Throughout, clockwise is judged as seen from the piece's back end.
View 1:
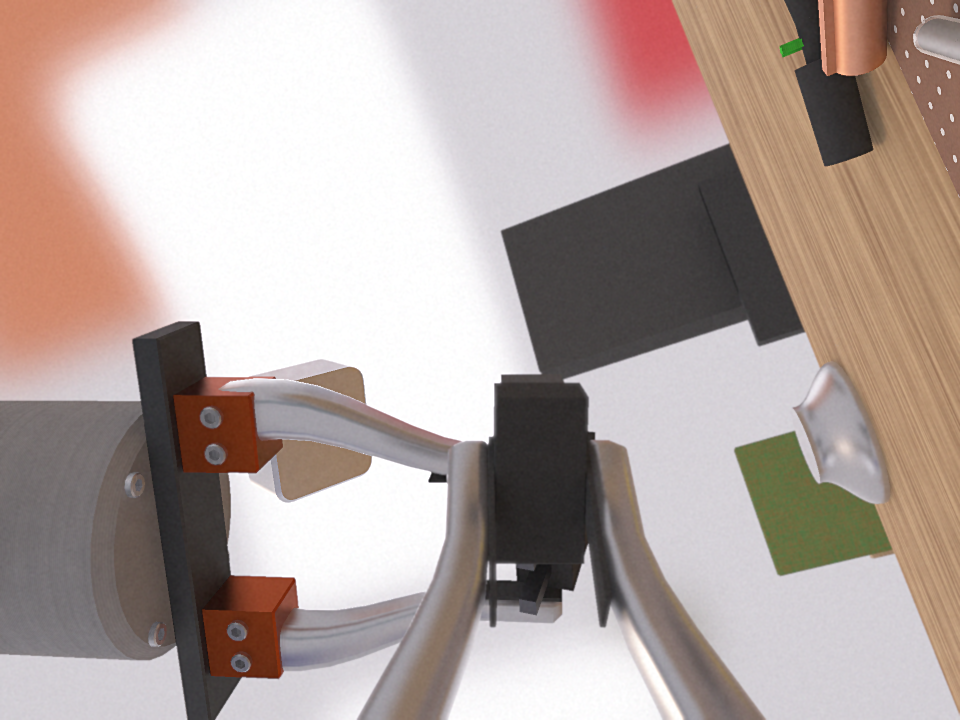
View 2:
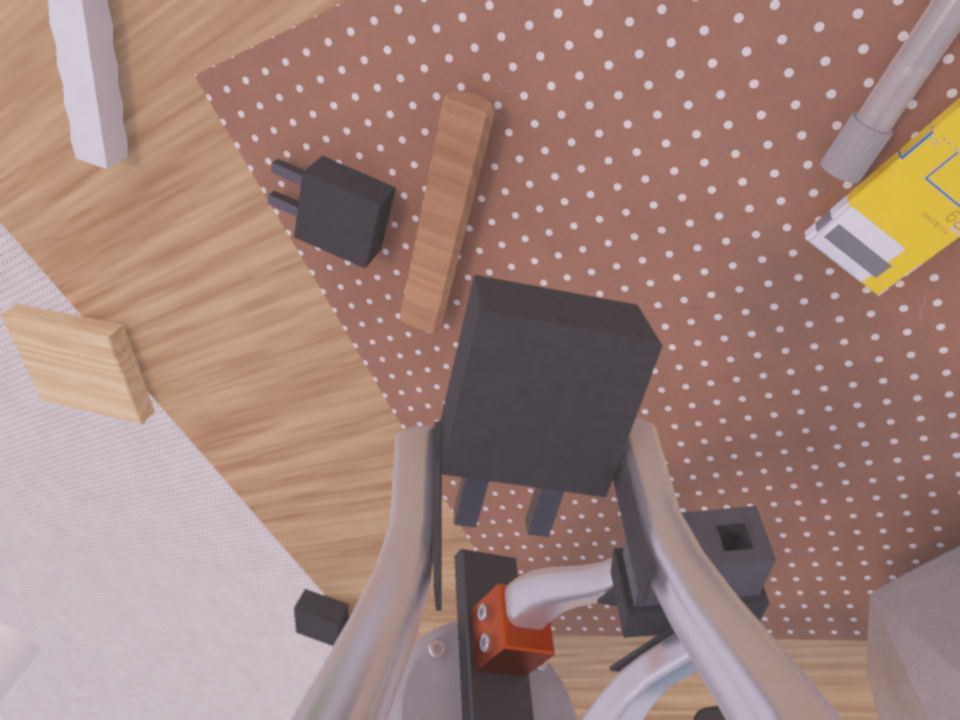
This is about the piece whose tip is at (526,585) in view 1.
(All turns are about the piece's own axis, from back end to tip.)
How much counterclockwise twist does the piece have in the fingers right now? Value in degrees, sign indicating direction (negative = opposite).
2
